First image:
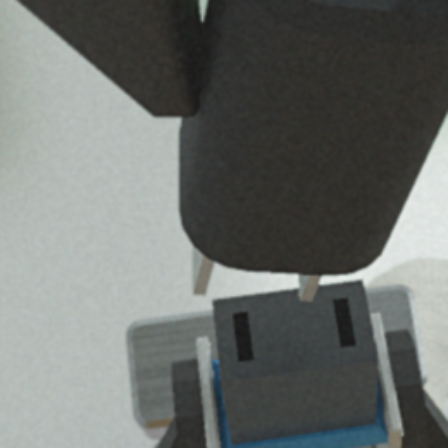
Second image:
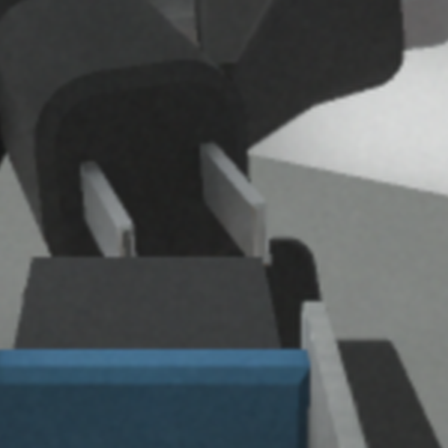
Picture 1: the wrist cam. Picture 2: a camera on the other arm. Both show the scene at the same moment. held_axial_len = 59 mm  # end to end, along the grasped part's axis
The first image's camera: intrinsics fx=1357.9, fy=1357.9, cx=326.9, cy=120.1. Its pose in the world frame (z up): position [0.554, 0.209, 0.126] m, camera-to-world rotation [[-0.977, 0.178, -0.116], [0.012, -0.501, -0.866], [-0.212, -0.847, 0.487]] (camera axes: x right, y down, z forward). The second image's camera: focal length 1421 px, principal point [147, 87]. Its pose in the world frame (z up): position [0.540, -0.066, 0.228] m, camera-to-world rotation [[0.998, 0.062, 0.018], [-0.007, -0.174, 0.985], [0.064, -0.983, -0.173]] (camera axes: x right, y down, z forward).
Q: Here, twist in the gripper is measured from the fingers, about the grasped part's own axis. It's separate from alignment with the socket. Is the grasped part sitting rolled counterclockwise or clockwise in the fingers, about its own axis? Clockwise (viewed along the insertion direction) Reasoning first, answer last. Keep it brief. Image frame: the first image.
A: Across its tip, its midline runs from [191, 273] to [309, 279]
Square in the fingers, that would run from [192, 270] to [309, 283]
So it's rolled about 3° counterclockwise
=> counterclockwise
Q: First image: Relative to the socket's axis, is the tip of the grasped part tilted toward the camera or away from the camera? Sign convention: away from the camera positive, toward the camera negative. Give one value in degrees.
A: -1
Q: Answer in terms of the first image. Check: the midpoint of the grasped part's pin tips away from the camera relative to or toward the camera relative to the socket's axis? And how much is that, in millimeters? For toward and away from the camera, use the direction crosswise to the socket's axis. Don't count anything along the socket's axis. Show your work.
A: Tip at [251, 276], socket at [293, 329]
Gap along the axis ≈ 10.3 mm
Pushed straight in, it lands at [255, 316]
Its miss has a component of 16.2 px away from the camera
Scale that way ≈ 7.22 px/mm
Offset = 16.2 / 7.22 = 2.2 mm
=> away, 2.2 mm
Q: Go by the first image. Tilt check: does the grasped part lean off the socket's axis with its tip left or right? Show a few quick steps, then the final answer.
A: Tip at [251, 276]
30 mm back along its center line: [301, 125]
If it were straight, that would be at [235, 132]
The difference has a component of 67.1 px right
At about 9.88 px/mm, that's 67.1 / 9.88 = 6.8 mm
Its back end leans asin(6.8 / 30) = 13° that way, so its tip points left
=> left
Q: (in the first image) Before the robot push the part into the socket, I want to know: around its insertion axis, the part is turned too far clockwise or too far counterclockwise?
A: Too far clockwise
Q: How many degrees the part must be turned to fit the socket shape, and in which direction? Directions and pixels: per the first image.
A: 5° counterclockwise
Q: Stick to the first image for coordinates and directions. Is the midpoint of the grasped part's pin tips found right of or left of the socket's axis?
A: left
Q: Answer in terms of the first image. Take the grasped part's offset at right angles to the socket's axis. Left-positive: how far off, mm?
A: 4.6 mm
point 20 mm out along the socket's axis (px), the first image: [288, 248]
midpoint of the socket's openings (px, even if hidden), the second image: [147, 319]
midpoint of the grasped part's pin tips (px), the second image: [195, 247]
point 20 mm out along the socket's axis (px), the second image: [147, 233]
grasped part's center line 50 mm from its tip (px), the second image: [91, 96]
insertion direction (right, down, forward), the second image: [0.00, 0.27, -0.96]
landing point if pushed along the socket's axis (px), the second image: [199, 293]
